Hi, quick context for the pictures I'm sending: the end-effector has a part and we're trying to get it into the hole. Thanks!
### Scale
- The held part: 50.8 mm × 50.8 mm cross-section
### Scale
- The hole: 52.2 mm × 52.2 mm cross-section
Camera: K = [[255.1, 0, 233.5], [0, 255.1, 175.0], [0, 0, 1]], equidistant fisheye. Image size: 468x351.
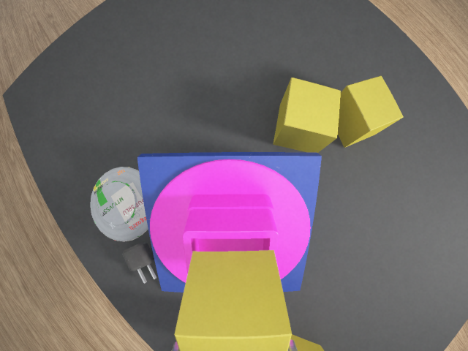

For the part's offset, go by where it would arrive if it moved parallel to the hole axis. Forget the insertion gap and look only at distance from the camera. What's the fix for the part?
Move it toward the camera.

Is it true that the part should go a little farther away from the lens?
No

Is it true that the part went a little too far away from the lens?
Yes

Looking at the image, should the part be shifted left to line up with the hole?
Yes

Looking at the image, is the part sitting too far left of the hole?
No

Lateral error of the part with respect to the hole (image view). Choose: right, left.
Right
